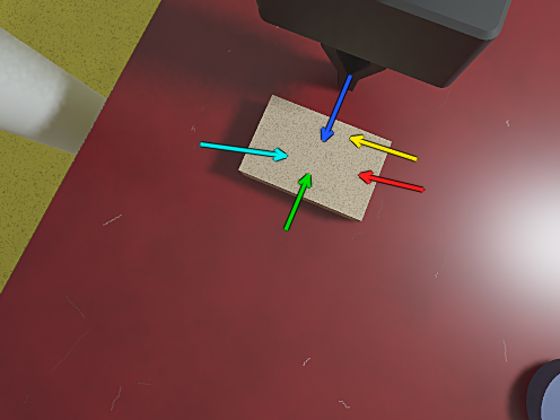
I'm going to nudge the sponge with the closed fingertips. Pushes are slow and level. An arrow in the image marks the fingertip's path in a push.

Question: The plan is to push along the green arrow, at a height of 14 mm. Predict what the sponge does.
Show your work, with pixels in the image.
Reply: The push goes from [286, 228] to [308, 175].
In the image, it goes mostly up.
The center of mass is at [315, 159].
The push's line passes through the center of mass.
Pushing up, through the center of mass, slides it with almost no turn.
Answer: It slides along with almost no turn.
